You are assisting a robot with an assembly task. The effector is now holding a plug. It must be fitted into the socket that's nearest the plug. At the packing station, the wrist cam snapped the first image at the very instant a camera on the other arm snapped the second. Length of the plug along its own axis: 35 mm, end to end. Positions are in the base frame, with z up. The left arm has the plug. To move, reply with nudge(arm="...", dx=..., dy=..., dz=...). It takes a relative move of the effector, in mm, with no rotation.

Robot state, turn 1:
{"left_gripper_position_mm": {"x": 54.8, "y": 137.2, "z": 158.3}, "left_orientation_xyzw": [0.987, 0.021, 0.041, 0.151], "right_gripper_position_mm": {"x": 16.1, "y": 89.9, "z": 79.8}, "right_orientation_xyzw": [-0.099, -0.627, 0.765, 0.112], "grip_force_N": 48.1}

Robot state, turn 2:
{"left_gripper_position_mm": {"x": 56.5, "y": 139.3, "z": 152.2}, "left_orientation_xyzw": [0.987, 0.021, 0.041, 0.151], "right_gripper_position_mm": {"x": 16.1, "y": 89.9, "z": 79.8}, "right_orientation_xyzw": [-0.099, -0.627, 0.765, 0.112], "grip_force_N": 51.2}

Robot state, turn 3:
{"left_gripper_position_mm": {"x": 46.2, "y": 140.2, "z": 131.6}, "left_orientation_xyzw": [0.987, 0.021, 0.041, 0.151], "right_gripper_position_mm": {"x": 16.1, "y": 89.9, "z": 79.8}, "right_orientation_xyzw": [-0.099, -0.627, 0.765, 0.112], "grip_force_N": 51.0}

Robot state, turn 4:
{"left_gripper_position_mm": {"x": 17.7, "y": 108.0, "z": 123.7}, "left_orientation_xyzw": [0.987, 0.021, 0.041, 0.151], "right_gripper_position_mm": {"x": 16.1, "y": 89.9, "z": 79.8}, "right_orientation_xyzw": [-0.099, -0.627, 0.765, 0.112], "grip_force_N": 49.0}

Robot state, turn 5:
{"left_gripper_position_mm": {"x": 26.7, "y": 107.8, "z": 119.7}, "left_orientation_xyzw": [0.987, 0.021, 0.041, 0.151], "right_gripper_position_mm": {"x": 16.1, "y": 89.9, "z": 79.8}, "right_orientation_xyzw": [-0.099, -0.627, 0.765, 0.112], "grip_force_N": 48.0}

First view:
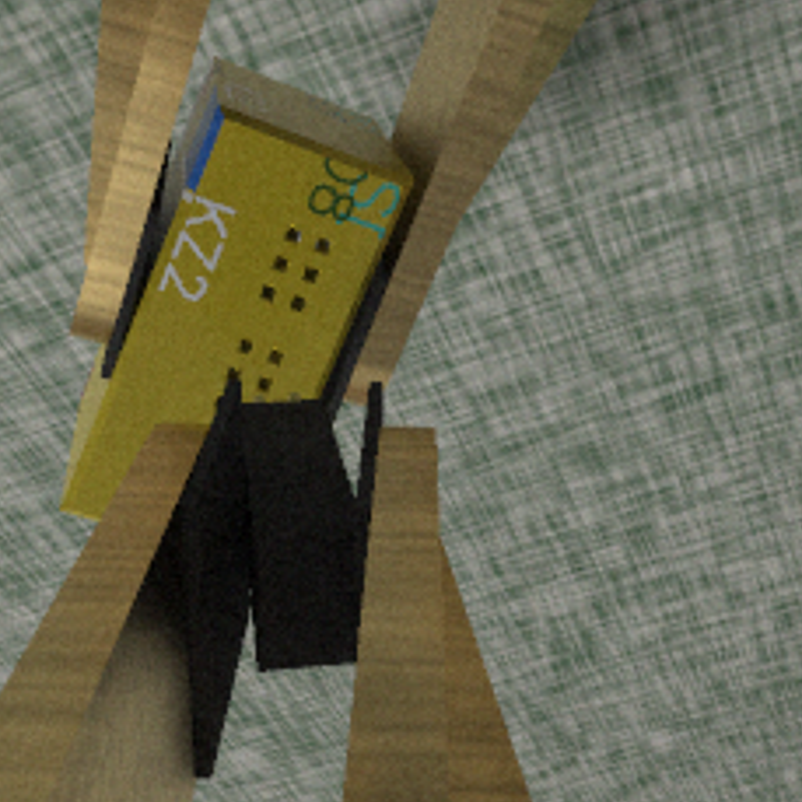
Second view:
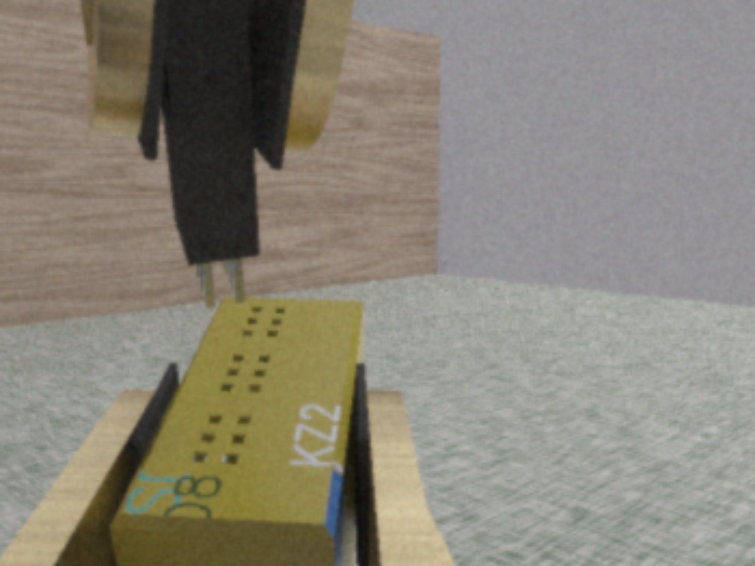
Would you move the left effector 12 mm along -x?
nudge(arm="left", dx=-12.0, dy=0.0, dz=0.0)
